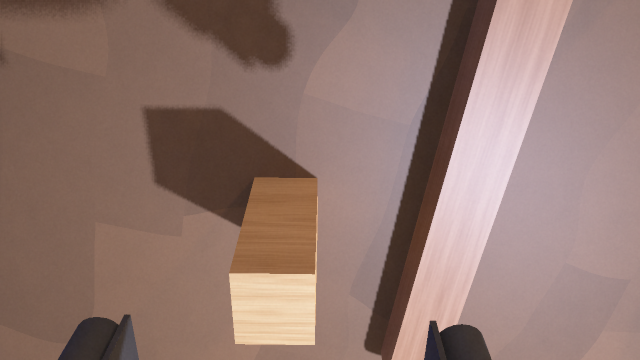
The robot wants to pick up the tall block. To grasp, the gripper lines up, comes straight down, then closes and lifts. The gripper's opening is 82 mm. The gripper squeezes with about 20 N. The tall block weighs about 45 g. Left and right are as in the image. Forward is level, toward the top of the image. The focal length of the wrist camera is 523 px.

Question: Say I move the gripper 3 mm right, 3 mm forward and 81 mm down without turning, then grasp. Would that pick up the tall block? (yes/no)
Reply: yes

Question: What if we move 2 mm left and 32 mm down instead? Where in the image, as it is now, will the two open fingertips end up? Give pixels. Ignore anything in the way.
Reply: (158, 268) and (402, 273)

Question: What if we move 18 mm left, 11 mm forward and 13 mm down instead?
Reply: (84, 276) and (361, 282)

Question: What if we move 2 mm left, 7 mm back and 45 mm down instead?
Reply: (172, 262) and (396, 267)

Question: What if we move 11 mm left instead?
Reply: (97, 336) and (387, 342)

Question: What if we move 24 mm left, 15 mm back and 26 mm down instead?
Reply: (96, 315) and (337, 319)

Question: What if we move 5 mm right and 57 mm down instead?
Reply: (197, 229) and (413, 233)
